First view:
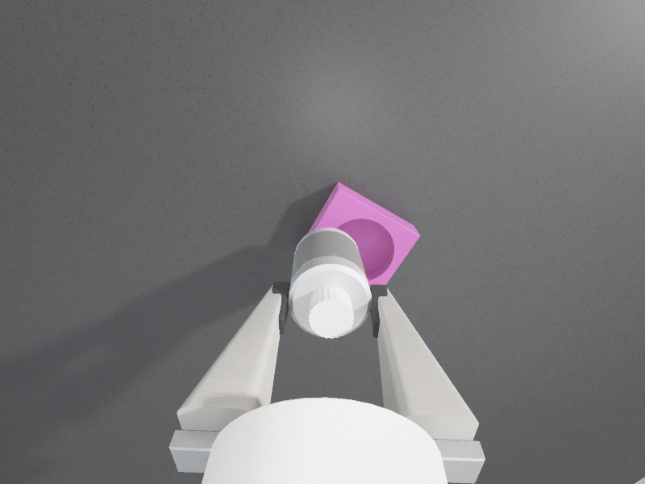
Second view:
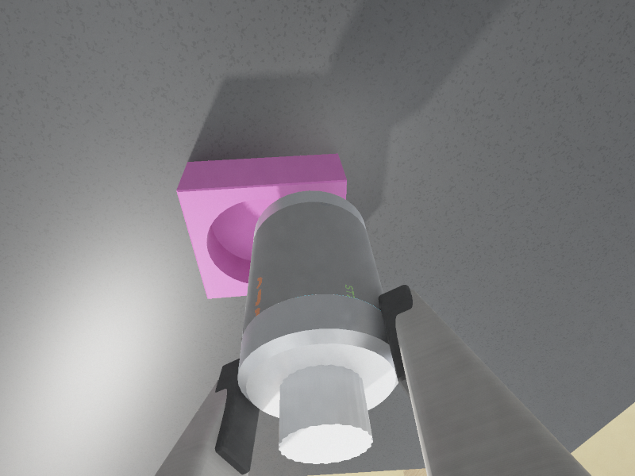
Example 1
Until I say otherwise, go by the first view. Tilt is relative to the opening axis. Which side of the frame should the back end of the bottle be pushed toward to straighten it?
Left
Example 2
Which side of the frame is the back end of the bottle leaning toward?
Right
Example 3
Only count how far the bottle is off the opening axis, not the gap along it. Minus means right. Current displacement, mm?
20 mm
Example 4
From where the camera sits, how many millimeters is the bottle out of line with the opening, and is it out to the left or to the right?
20 mm, to the left
